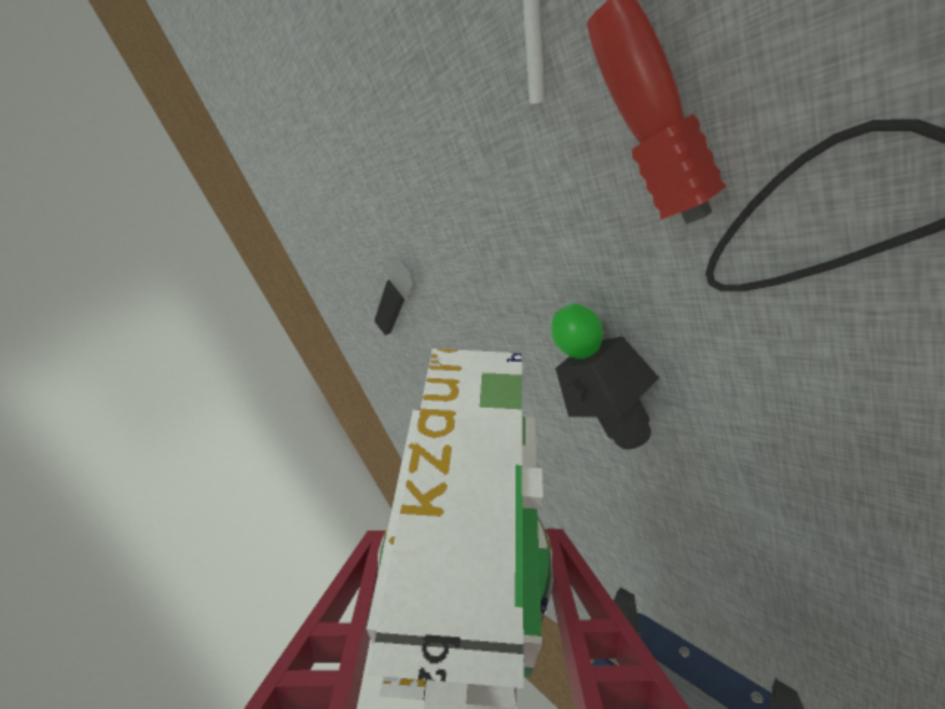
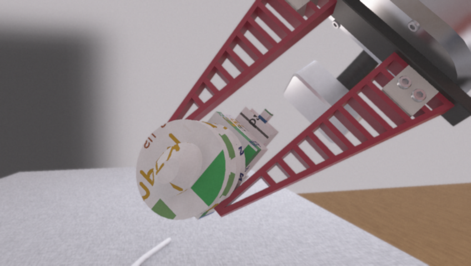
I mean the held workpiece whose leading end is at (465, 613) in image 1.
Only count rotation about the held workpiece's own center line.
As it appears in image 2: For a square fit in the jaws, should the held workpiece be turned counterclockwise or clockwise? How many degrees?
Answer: clockwise, 4.9°
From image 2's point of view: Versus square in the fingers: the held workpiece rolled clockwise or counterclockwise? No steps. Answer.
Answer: counterclockwise
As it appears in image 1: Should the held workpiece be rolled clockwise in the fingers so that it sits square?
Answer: no
